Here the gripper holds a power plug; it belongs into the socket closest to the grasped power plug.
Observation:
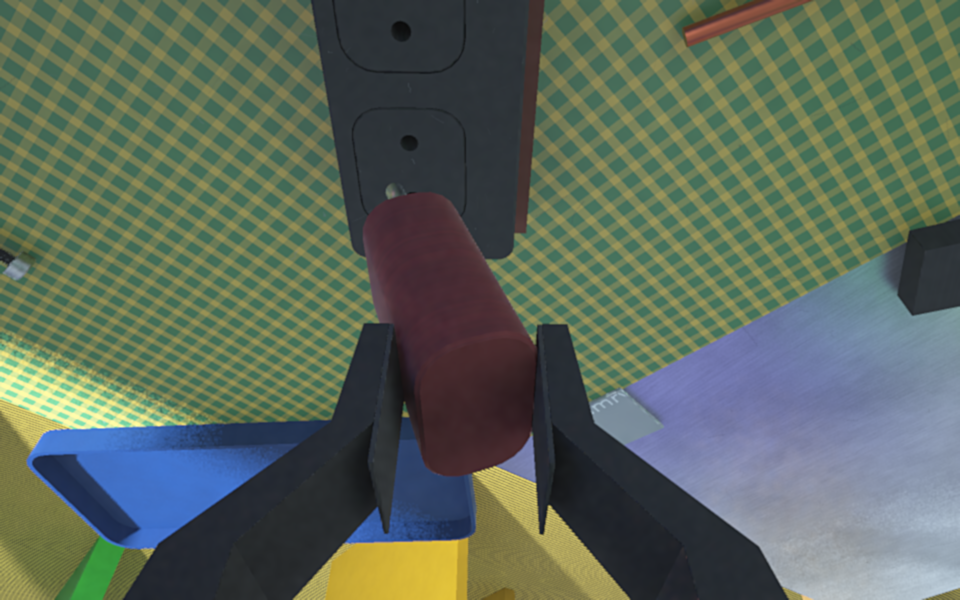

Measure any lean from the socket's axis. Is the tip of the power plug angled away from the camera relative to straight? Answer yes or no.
yes

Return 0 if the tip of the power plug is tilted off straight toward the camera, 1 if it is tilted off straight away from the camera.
1

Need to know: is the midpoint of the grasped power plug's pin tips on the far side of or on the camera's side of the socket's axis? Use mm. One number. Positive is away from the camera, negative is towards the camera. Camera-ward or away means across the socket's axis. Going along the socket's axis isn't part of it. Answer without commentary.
-5.2

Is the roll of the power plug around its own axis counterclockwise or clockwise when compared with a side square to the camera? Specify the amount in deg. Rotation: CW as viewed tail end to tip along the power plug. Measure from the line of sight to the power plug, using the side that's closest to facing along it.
clockwise, 14 degrees

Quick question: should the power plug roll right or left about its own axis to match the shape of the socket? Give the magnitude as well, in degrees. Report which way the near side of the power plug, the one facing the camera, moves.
right, 1 degree

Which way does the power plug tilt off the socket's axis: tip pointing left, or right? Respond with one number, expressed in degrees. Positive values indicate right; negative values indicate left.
-18
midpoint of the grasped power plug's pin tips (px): (397, 223)
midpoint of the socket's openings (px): (411, 172)
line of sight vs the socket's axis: 32 degrees
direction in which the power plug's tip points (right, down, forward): [-0.32, -0.61, 0.73]
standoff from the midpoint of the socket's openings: 33.0 mm
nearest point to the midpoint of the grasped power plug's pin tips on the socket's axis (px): (400, 240)
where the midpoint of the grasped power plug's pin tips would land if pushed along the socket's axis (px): (409, 155)
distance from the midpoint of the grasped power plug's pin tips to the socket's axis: 5.4 mm
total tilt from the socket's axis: 19 degrees
